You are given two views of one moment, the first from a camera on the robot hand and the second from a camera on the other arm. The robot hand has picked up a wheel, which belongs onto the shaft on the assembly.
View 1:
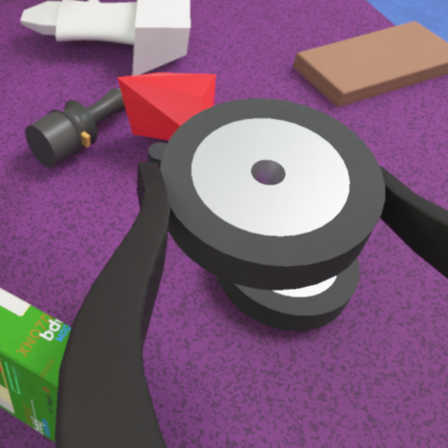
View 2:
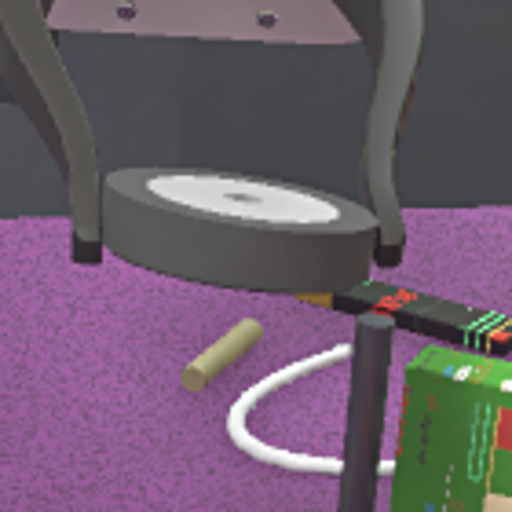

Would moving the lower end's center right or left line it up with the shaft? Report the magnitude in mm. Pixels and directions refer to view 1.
left, 28.0 mm

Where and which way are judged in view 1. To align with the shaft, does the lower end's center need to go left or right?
left

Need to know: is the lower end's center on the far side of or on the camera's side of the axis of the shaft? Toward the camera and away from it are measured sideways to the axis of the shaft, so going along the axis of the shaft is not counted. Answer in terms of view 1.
camera's side

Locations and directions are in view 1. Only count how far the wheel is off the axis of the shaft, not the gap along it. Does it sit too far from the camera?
No.

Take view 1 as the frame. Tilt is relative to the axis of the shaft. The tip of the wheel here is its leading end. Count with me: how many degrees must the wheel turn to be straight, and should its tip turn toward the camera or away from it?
5 degrees, toward the camera.
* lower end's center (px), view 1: (261, 201)
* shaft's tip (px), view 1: (161, 151)
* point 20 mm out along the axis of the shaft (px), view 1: (167, 95)
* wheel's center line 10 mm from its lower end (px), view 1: (267, 176)
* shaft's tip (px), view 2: (375, 319)
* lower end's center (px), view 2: (236, 258)
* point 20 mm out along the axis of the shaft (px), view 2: (386, 213)
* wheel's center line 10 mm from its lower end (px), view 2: (243, 206)
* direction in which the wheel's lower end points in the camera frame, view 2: [-0.19, 0.95, 0.26]
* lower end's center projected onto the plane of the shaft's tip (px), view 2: (235, 276)
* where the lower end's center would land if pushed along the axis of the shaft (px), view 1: (258, 210)

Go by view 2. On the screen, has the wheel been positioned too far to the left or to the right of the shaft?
It has been positioned too far to the left.
